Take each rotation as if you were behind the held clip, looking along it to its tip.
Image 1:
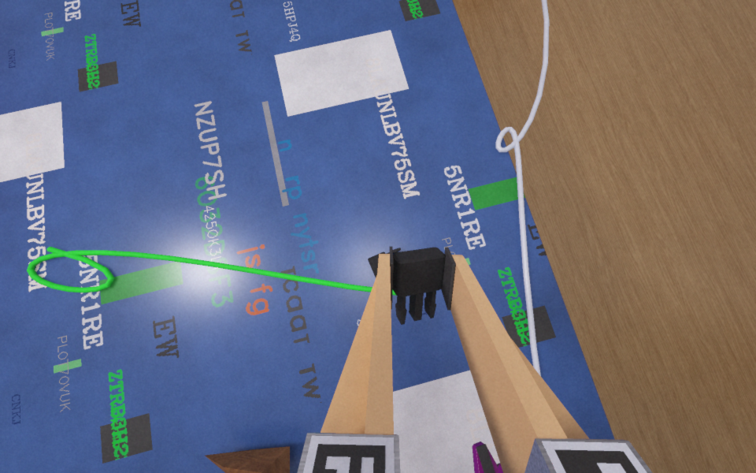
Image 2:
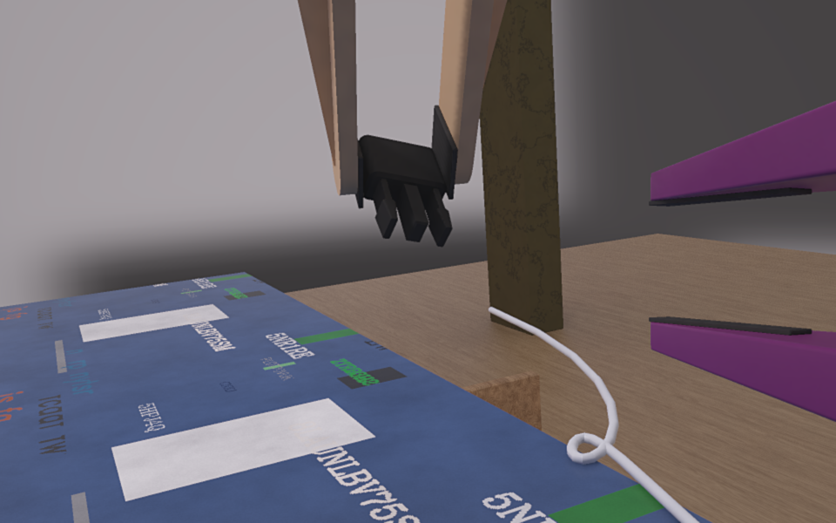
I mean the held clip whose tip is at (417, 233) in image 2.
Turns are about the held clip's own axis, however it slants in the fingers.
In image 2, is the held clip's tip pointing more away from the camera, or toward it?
Toward
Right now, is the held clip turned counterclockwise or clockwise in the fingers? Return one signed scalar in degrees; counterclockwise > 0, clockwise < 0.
19
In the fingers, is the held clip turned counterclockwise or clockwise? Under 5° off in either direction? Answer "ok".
Counterclockwise
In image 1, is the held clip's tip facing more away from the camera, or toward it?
Away
